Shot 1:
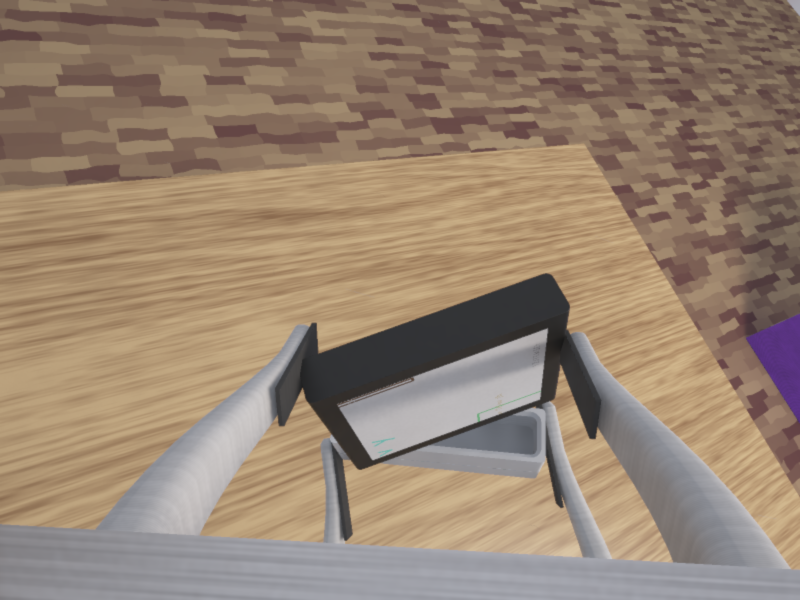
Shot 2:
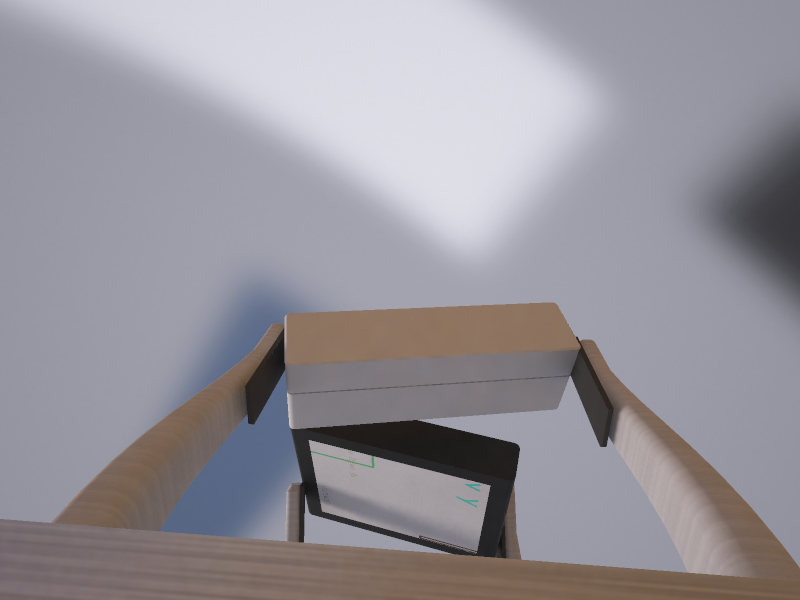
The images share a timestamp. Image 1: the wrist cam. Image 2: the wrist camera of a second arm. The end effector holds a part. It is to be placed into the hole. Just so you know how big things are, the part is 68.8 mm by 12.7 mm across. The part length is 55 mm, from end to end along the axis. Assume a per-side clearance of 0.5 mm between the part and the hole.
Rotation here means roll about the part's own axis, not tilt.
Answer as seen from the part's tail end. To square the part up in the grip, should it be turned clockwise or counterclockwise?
clockwise
